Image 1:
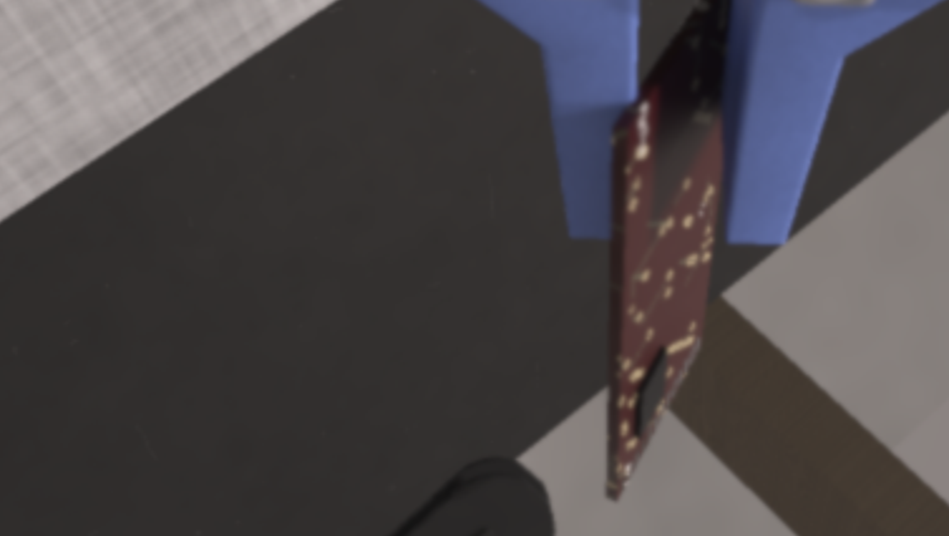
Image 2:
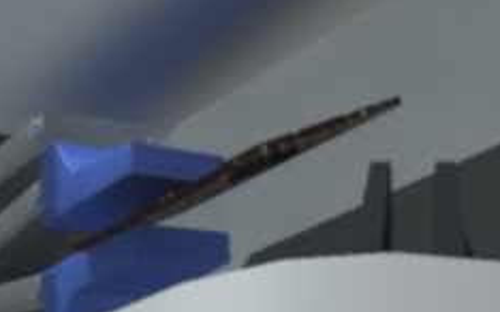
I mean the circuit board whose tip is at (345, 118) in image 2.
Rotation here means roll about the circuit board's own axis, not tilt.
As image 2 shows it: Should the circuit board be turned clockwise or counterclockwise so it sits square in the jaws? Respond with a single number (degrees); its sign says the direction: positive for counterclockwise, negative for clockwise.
-24

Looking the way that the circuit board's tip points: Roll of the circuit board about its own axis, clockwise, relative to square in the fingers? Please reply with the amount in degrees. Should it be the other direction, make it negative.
24

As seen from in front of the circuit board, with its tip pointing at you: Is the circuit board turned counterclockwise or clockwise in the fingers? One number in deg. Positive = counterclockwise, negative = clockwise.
24

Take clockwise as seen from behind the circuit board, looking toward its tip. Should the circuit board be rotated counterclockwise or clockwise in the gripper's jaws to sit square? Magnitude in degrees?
24° counterclockwise
